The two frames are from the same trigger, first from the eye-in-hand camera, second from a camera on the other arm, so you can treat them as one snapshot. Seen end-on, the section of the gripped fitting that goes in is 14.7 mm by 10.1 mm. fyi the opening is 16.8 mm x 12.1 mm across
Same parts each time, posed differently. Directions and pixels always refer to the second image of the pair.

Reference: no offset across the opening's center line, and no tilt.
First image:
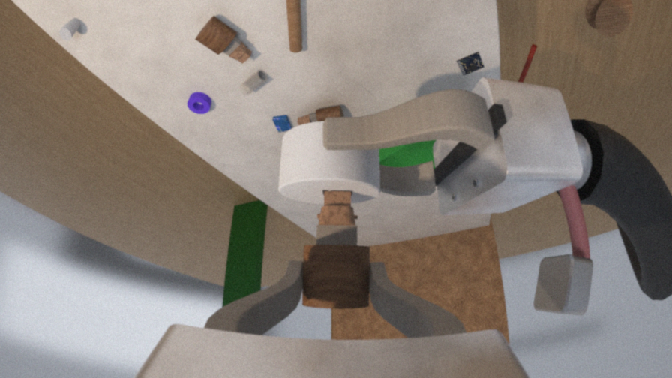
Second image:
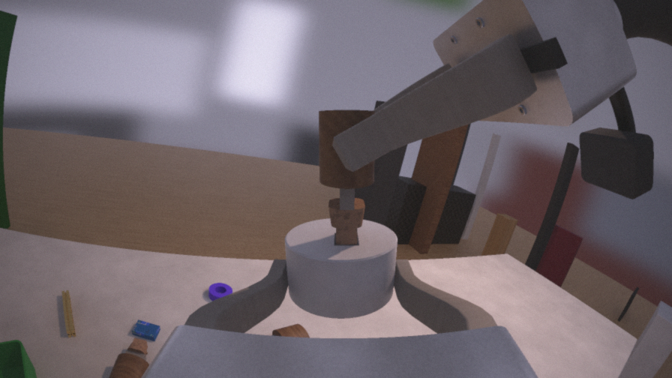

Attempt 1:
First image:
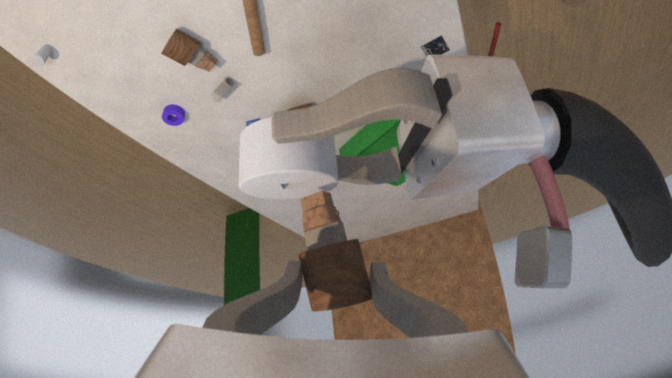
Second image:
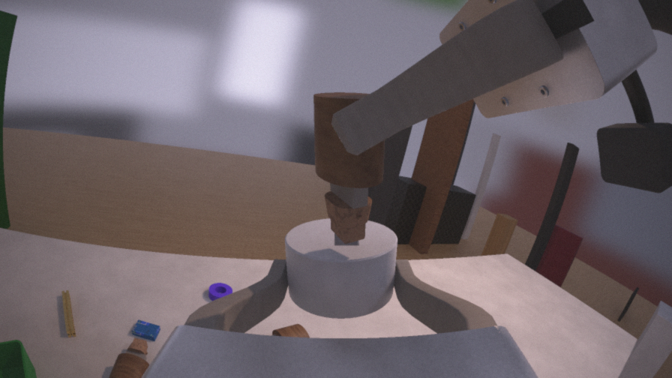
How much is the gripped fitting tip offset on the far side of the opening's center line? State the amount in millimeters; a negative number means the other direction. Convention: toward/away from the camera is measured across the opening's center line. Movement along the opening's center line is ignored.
-10.6
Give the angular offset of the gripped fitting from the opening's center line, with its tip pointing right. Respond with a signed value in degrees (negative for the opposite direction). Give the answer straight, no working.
0
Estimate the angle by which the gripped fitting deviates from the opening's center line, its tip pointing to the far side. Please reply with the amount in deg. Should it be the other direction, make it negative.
9
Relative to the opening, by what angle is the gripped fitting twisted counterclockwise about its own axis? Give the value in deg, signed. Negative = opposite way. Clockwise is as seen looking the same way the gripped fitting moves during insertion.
27
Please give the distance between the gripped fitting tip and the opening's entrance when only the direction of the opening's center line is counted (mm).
6.7

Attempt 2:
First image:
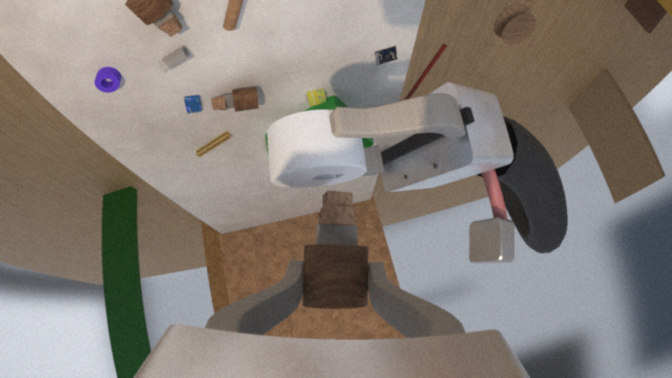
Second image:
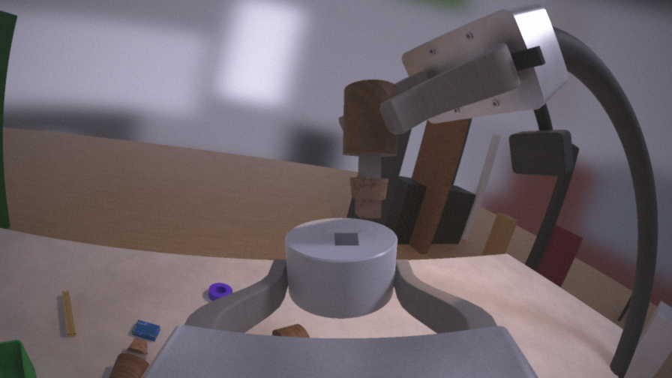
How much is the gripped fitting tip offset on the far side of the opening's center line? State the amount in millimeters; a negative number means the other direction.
0.8
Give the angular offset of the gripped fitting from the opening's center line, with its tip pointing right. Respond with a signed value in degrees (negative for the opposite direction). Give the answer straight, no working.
-1
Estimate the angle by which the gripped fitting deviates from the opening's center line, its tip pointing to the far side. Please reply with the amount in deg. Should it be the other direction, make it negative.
-10
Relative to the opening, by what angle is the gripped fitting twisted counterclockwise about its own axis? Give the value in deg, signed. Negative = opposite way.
7
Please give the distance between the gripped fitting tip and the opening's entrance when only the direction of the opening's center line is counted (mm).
12.1

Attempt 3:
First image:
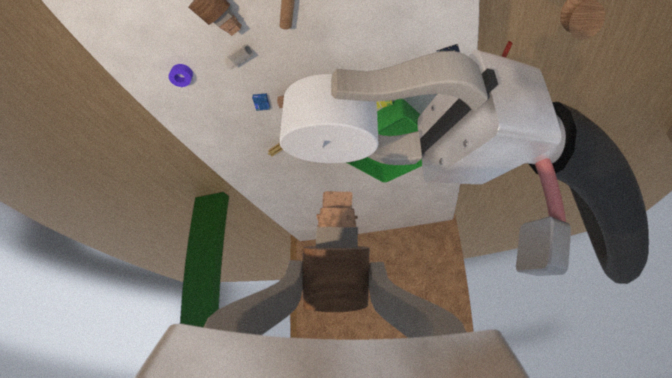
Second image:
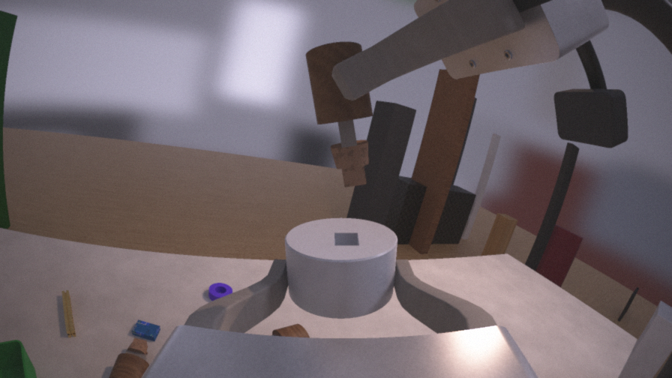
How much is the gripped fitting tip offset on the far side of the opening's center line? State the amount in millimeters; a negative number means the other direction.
0.3
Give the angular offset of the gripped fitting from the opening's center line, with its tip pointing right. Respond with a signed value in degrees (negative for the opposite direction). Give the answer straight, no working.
9
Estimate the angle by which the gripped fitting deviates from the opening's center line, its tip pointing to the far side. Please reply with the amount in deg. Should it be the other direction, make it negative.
2
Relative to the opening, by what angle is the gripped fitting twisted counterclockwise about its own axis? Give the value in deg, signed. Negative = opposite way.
0
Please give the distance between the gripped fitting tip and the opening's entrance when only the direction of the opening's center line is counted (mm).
29.0

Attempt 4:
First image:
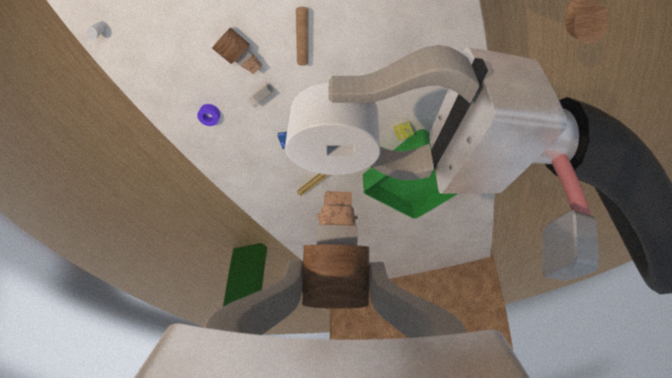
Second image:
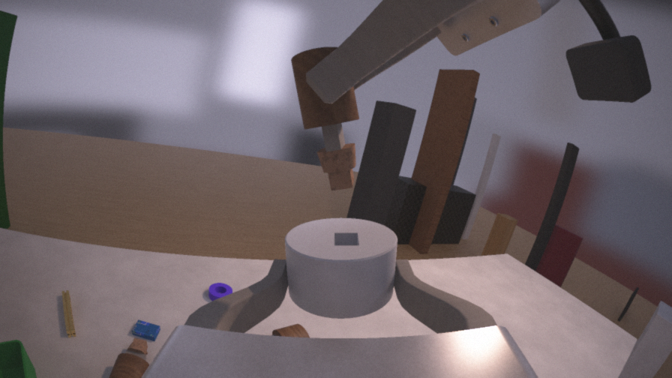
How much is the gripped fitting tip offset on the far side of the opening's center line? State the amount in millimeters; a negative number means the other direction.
1.0
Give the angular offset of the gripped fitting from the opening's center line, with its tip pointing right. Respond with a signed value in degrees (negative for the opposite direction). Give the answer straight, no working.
10
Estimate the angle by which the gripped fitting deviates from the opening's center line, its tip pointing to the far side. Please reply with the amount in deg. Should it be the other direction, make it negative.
1
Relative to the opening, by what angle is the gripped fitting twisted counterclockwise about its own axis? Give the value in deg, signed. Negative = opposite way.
-6
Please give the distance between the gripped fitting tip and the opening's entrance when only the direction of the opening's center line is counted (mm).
27.2
